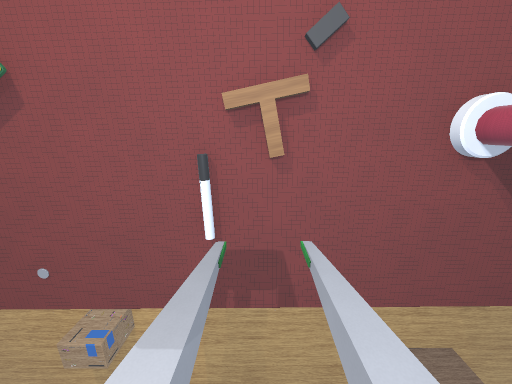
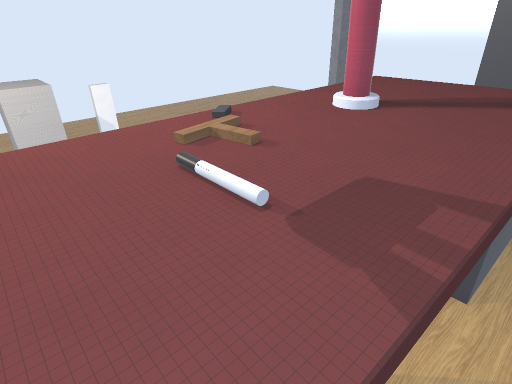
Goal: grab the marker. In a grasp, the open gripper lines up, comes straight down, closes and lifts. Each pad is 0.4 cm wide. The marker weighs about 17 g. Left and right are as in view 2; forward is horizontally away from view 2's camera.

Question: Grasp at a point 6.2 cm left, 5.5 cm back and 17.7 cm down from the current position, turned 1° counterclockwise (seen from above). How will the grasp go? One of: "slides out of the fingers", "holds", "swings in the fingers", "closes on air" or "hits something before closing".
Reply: closes on air
